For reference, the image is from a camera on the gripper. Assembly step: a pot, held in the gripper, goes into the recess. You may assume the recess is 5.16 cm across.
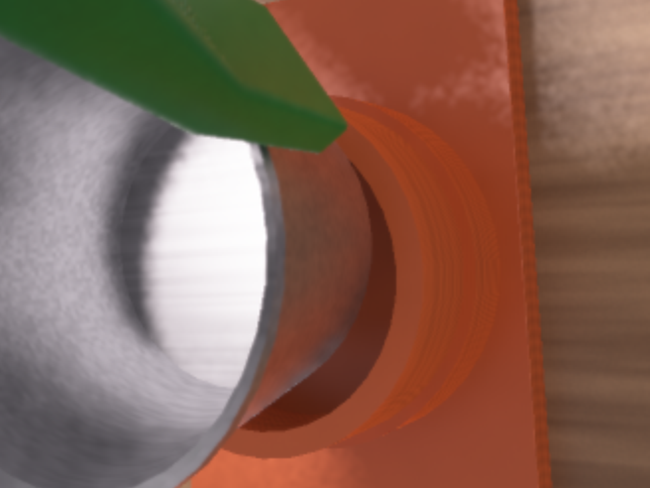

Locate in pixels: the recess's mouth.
[252, 275]

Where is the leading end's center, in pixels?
[235, 244]

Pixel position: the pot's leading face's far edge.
[120, 252]

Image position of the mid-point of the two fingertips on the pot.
[102, 254]

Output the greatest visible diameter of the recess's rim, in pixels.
312 px

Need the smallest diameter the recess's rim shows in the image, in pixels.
263 px

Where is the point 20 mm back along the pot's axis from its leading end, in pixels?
[159, 247]

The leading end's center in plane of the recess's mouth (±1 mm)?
No

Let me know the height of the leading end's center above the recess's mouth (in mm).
5.9 mm

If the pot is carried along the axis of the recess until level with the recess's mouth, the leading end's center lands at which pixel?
[255, 243]

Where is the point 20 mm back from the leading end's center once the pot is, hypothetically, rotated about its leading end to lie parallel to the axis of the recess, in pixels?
[159, 247]

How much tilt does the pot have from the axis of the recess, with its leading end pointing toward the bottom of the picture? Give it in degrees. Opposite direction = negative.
0

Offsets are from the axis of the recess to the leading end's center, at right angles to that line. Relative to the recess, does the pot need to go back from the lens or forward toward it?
Back from the lens, 0.9 mm.

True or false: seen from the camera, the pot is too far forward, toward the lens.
True
